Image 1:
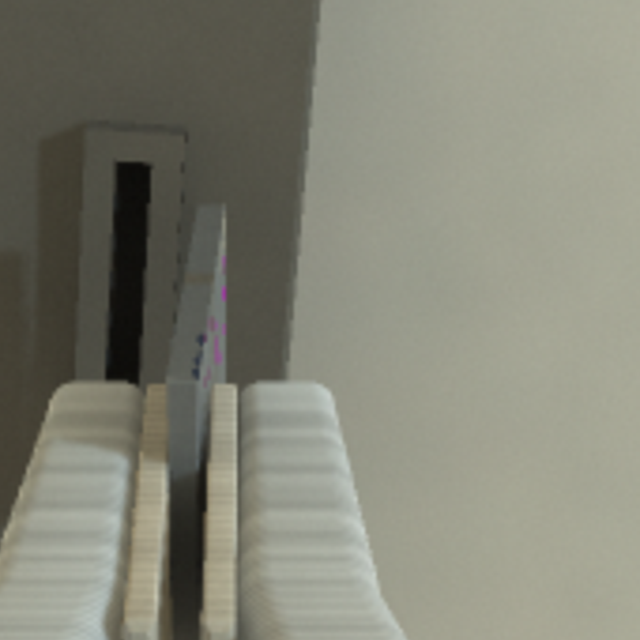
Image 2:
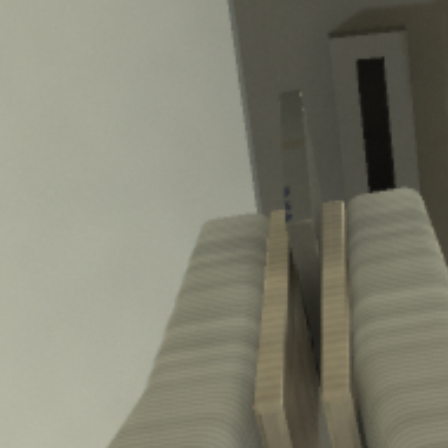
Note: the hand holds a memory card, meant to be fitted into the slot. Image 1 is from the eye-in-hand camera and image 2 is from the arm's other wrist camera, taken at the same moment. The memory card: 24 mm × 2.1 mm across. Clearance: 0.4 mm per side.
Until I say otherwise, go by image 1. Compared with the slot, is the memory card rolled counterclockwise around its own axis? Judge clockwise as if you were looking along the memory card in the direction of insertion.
Yes
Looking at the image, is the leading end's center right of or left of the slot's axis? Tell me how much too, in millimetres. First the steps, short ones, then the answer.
Leading end at (212, 344), slot at (126, 303)
Gap along the axis ≈ 6.8 mm
Pushed straight in, it lands at (214, 310)
Its miss has a component of 88.1 px right
Scale that way ≈ 12.07 px/mm
Offset = 88.1 / 12.07 = 7.3 mm
Answer: 7.3 mm right
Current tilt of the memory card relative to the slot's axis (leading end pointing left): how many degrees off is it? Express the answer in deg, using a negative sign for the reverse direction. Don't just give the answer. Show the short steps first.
Leading end at (212, 344)
30 mm back along its center line: (186, 529)
If it were straight, that would be at (205, 529)
The difference has a component of 19.3 px left
At about 14.88 px/mm, that's 19.3 / 14.88 = 1.3 mm
Its tail end leans asin(1.3 / 30) = 2° that way, so its leading end points right
Answer: -2
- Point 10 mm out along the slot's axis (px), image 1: (119, 353)
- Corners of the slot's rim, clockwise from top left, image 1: (115, 160), (151, 163), (136, 437), (102, 435)
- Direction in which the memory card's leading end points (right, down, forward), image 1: [0.04, -0.42, 0.91]
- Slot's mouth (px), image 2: (380, 169)
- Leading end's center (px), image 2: (312, 200)
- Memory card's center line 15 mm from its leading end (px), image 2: (318, 263)
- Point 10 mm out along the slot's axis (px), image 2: (384, 207)
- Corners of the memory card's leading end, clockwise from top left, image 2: (279, 92), (300, 88), (342, 300), (322, 304)
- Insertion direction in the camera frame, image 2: [0.00, -0.41, 0.91]
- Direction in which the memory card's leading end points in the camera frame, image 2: [-0.04, -0.41, 0.91]
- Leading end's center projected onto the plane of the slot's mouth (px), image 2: (312, 174)
